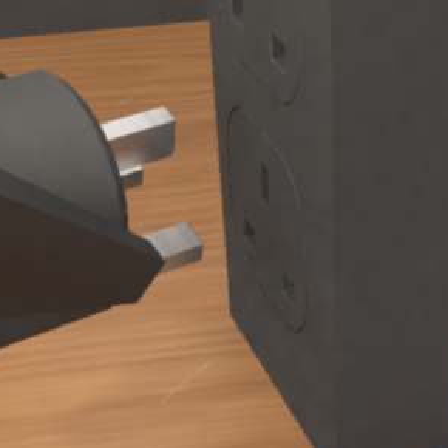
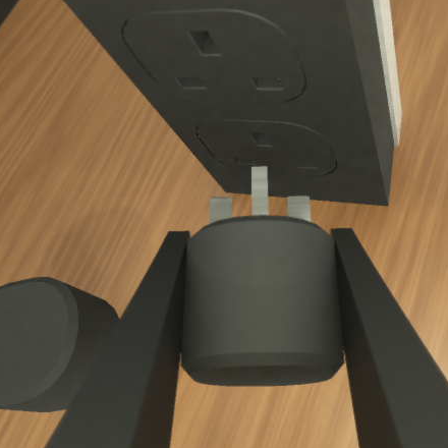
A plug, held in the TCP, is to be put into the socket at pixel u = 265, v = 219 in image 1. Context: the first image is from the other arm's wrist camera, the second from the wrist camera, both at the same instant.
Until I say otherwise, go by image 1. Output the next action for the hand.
Swing the plug's tail end 6° up in the image and 11° away from the camera, pivoting on its tip. Turn it 16° counterclockwise, as seen from its tail end. Move the plug 13.9 mm down in the image and 16.8 mm away from the camera. Then guide it straight in.
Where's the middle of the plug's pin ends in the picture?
(168, 163)
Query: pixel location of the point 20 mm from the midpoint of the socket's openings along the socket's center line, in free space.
(168, 240)
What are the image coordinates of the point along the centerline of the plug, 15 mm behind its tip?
(92, 186)
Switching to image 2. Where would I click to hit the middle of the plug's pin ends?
(259, 184)
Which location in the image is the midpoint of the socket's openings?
(266, 150)
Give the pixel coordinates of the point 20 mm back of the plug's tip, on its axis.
(260, 256)
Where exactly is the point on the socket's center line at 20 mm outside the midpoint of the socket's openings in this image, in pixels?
(254, 207)
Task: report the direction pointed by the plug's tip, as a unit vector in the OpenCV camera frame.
[-0.02, -0.86, 0.52]
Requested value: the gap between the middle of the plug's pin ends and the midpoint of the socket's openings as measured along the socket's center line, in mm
20.4
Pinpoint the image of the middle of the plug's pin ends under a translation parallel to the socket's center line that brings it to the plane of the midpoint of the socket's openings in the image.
(273, 119)
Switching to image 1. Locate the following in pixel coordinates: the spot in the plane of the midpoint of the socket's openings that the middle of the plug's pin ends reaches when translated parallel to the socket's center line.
(275, 141)
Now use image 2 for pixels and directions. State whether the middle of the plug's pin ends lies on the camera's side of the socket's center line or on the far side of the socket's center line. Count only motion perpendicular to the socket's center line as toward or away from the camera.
Camera's side
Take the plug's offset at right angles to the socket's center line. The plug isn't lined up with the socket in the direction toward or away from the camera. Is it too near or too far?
Too near
